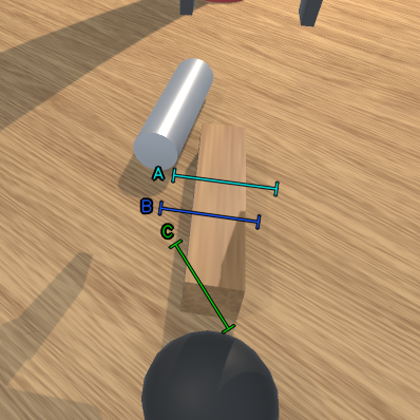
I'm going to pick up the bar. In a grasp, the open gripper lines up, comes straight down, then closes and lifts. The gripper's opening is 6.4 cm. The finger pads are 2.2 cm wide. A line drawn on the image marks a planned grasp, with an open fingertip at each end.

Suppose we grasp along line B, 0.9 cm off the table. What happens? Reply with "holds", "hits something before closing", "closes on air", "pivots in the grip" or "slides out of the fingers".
holds
